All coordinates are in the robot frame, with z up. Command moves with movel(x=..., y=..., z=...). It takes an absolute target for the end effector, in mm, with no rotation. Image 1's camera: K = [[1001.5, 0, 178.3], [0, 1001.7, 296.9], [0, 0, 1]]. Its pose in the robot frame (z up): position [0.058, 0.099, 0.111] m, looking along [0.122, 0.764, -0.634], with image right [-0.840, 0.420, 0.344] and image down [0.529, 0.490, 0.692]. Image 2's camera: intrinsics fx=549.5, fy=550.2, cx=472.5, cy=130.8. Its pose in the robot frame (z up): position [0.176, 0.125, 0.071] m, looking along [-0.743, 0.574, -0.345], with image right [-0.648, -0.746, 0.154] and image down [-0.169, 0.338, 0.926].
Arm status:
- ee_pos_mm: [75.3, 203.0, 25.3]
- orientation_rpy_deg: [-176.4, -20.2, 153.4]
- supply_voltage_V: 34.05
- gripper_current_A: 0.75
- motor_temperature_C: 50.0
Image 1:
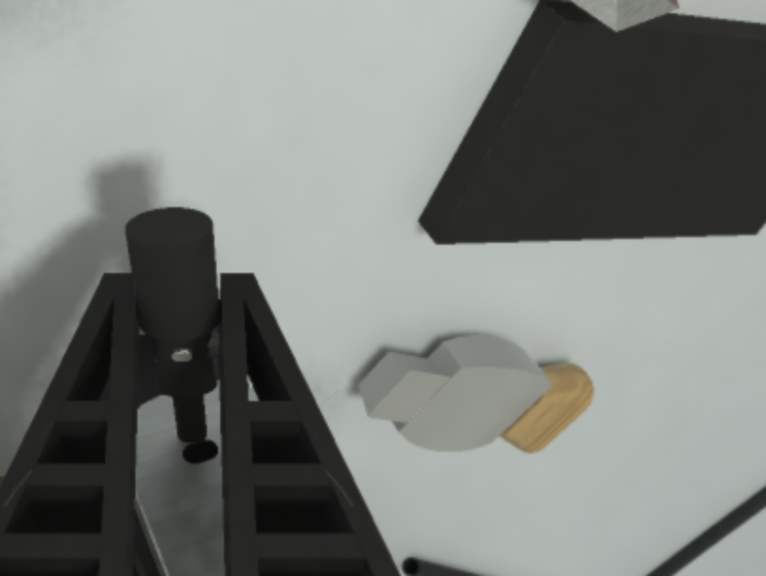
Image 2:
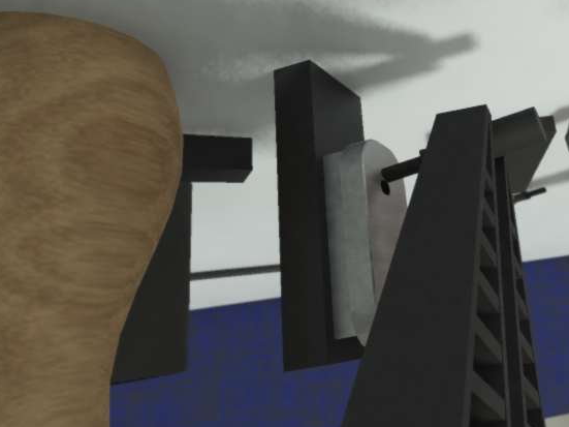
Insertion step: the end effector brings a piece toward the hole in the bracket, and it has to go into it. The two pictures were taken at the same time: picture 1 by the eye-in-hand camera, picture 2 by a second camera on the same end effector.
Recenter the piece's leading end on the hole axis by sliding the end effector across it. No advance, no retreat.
movel(x=75.2, y=203.1, z=28.3)
